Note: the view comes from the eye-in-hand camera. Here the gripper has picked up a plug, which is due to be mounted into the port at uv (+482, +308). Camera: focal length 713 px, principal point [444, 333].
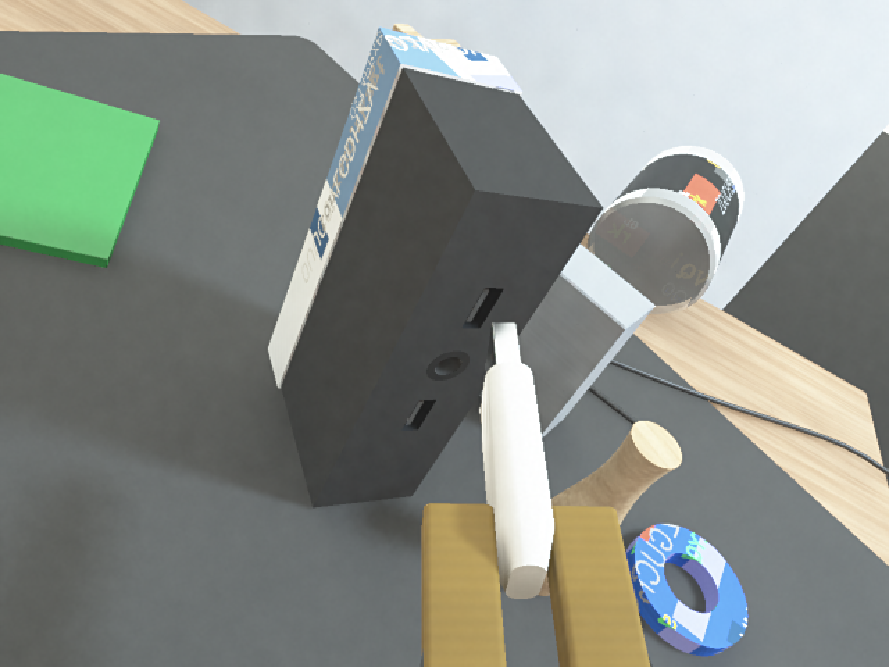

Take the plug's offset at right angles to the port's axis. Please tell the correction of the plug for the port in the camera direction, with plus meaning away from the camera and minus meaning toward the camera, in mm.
+8 mm
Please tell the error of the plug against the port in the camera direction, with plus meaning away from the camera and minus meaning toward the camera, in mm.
-8 mm
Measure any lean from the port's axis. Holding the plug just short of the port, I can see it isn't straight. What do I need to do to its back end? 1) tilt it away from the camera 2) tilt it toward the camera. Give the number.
1
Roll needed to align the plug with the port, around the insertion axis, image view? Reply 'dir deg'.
cw 19
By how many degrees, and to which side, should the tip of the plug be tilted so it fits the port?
15° to the left
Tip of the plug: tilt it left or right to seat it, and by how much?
Left by 15°
